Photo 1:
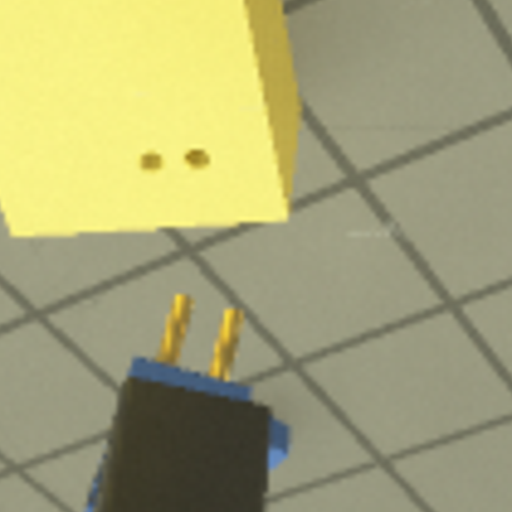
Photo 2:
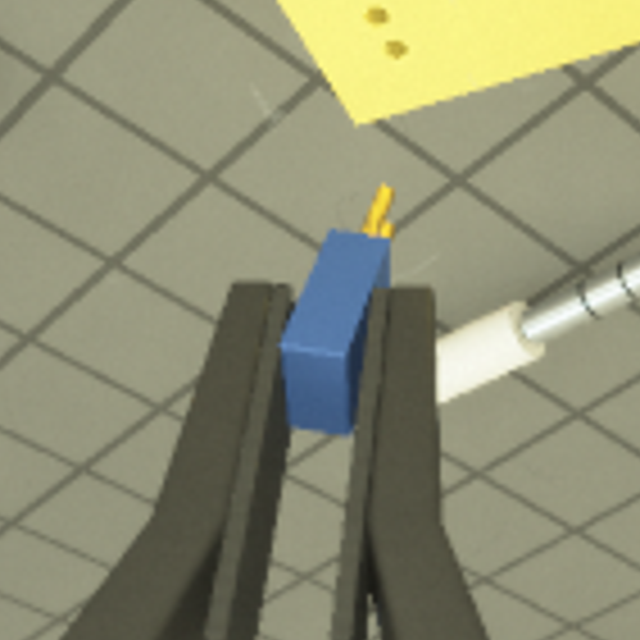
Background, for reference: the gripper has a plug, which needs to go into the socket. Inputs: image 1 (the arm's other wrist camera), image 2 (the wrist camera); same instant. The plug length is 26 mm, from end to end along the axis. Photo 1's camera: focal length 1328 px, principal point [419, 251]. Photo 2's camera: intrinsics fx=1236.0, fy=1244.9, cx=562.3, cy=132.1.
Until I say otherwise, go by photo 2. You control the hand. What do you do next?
Tilt the plug's rear end 8° to the right and 2° further from the camera, pivoting on its tip. Roll it 24° anticlockwise, as seen from its rear end. Move the plug 4 mm to the left and 6 mm nearer to the camera. Then guide it straight in.

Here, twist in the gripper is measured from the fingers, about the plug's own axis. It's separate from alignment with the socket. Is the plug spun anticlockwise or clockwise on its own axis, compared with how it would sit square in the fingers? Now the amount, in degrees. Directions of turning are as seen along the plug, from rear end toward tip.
0°

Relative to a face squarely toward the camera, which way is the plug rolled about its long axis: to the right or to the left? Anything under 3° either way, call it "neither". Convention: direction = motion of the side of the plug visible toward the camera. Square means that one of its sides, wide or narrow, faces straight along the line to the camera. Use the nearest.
Left

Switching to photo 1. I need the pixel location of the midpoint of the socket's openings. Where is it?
[174, 162]

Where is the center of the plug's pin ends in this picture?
[209, 307]

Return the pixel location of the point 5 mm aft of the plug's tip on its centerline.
[198, 348]

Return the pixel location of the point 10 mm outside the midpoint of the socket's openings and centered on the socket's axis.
[161, 221]

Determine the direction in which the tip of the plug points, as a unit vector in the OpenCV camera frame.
[0.10, -0.75, 0.65]

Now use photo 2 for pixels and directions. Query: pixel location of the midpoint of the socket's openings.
[386, 34]

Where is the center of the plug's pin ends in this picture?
[386, 211]

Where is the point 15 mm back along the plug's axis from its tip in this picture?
[347, 310]

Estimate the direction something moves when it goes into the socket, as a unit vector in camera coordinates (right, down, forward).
[0.01, -0.65, 0.76]

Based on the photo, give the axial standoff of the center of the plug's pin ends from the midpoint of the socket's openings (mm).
23

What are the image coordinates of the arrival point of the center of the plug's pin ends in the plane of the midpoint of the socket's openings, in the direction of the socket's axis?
[409, 77]

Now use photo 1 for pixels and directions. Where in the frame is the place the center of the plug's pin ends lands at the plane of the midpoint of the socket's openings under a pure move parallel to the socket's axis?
[234, 159]

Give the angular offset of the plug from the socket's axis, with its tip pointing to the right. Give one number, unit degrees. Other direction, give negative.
4

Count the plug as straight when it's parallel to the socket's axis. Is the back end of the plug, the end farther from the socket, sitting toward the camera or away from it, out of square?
Away from it

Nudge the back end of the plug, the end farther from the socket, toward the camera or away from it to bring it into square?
Toward the camera
